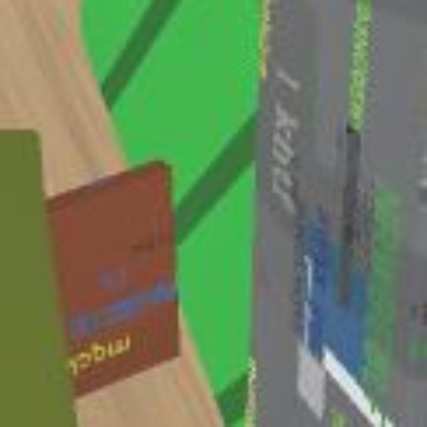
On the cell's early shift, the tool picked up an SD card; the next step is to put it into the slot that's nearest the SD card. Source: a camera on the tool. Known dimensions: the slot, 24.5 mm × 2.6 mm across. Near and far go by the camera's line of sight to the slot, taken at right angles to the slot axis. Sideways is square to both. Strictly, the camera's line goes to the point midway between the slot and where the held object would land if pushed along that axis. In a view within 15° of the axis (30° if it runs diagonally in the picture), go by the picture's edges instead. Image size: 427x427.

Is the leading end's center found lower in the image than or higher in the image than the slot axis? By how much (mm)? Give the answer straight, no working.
1.1 mm higher
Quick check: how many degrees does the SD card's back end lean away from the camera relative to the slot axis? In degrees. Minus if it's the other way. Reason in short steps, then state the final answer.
If it were straight, the SD card would be seen about 68° from end-on
It's seen about 67° from end-on
Its back end leans 68 - 67 = 1° nearer to the camera, so its leading end points further from the camera
Answer: -1
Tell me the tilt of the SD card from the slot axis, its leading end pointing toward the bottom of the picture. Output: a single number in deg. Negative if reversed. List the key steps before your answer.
Leading end at (172, 258)
10 mm back along its center line: (90, 289)
If it were straight, that would be at (87, 281)
The difference has a component of 8.6 px toward the bottom of the picture
At about 10.19 px/mm, that's 8.6 / 10.19 = 0.8 mm
Its back end leans asin(0.8 / 10) = 5° that way, so its leading end points toward the top of the picture
Answer: -5
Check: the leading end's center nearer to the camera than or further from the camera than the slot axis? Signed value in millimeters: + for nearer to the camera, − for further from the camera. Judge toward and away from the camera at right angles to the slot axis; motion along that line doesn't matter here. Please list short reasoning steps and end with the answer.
Leading end at (172, 258), slot at (348, 220)
Gap along the axis ≈ 23.2 mm
Pushed straight in, it lands at (356, 207)
Its miss has a component of 12.0 px nearer to the camera
Scale that way ≈ 4.28 px/mm
Offset = 12.0 / 4.28 = 2.8 mm
Answer: +2.8
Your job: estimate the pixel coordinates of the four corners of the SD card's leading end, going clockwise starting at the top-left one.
(162, 157), (172, 167), (181, 355), (171, 343)
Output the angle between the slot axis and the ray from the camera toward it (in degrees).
62
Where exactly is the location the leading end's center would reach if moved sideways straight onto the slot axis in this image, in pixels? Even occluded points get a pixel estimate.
(165, 271)
